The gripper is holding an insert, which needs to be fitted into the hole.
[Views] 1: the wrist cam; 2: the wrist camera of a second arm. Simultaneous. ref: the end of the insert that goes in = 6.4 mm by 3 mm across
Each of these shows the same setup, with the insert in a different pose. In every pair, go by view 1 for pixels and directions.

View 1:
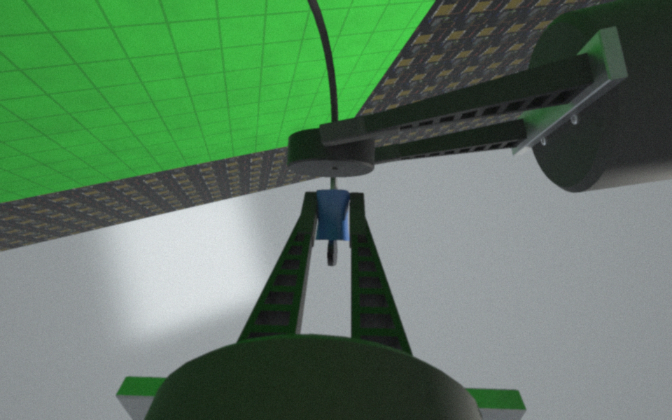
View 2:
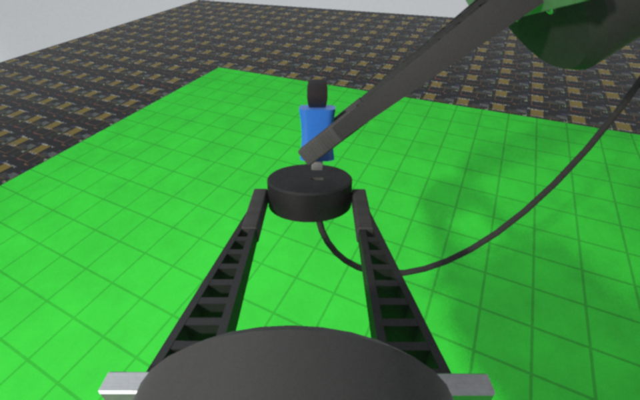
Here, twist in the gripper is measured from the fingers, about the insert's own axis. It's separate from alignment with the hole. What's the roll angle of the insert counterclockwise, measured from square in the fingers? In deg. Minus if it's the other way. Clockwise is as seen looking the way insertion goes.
10

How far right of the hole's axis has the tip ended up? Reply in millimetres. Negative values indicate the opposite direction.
0.1

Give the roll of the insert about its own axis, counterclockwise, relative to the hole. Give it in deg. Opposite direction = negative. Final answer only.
0

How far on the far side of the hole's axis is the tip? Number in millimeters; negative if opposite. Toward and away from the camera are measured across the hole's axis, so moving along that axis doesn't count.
0.0

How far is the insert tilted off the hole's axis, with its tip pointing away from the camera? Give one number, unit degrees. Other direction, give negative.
0

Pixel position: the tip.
x=334, y=178

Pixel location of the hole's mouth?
x=334, y=168

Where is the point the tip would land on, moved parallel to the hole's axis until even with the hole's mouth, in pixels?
x=334, y=168

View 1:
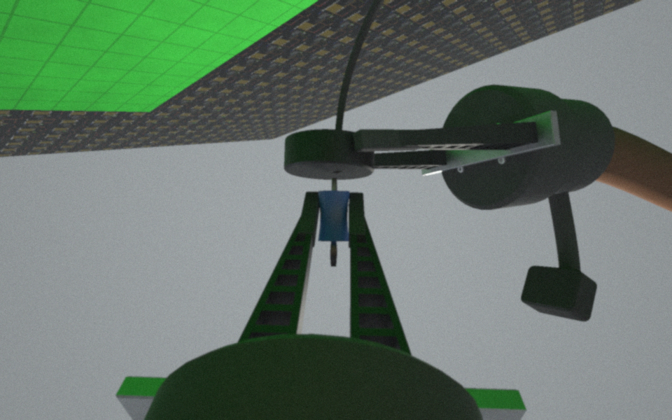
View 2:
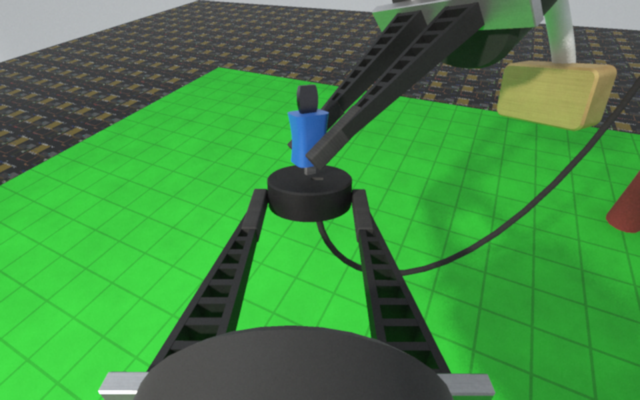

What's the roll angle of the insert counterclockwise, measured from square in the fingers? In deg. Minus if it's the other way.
0

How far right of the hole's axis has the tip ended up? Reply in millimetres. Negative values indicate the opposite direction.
-1.5

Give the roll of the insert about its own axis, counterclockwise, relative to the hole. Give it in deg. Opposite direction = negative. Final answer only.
28

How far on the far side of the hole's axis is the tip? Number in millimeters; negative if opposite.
3.4

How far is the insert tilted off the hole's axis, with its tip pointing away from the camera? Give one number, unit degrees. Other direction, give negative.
-2

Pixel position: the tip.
x=334, y=178

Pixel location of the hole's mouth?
x=337, y=171

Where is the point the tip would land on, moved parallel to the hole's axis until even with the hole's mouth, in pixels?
x=334, y=173
